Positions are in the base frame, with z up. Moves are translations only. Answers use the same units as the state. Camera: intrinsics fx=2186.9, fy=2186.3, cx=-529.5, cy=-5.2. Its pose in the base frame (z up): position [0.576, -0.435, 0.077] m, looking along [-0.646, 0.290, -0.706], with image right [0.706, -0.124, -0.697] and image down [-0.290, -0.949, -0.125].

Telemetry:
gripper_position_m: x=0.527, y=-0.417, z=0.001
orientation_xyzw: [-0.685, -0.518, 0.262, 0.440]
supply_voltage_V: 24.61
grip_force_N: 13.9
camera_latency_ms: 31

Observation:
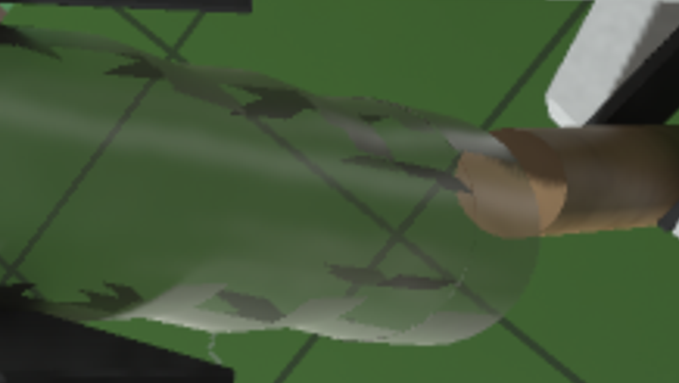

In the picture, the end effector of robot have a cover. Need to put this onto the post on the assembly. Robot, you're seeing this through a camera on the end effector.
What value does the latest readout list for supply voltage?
24.61 V
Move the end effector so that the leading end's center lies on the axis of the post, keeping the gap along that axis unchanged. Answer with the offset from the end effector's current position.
x=0.002, y=0.002, z=0.000
